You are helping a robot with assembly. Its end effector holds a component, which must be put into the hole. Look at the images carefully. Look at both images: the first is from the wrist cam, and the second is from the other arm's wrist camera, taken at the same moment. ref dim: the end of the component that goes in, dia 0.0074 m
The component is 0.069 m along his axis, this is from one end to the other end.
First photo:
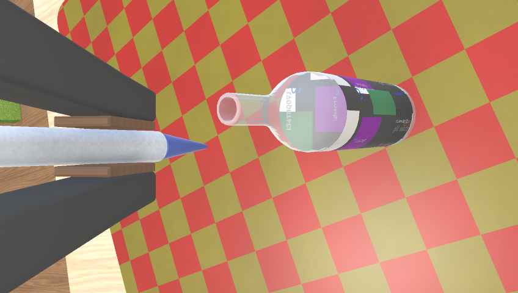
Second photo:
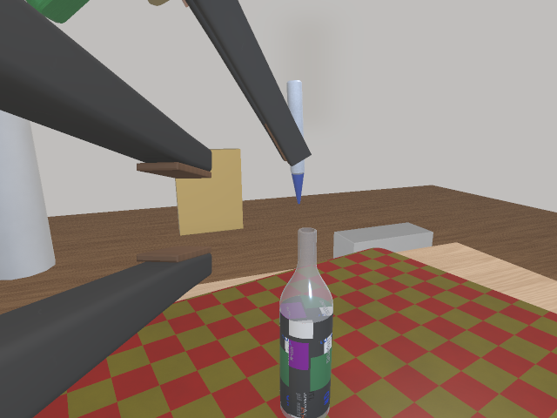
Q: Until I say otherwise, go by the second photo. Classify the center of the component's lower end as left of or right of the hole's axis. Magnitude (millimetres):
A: 5.2 mm left

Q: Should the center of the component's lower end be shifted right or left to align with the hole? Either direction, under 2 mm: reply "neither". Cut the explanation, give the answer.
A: right

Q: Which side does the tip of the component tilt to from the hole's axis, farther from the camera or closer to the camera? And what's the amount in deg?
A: 3° farther

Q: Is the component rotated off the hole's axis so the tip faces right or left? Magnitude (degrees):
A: 3° right

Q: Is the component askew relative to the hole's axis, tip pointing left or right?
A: right

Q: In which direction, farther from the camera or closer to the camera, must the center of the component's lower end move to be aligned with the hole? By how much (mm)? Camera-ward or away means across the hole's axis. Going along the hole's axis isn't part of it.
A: 11.0 mm closer
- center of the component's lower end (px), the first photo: (205, 146)
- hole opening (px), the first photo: (227, 108)
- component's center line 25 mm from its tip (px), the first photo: (140, 146)
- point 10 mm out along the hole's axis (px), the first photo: (205, 108)
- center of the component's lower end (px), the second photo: (298, 203)
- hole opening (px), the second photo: (307, 230)
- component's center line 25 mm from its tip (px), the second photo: (297, 162)
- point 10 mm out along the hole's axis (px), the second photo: (307, 213)
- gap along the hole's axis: 13.1 mm
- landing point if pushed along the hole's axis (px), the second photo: (298, 224)
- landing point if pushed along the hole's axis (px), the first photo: (234, 145)

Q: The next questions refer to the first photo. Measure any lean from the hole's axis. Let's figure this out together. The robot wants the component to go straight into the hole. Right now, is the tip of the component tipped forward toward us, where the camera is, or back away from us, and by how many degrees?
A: Back away from us, 3 degrees.

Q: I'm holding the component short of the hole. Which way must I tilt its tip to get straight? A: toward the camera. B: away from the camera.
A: A

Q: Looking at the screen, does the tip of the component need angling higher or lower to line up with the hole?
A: Higher

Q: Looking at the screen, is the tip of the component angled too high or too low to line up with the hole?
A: Too low
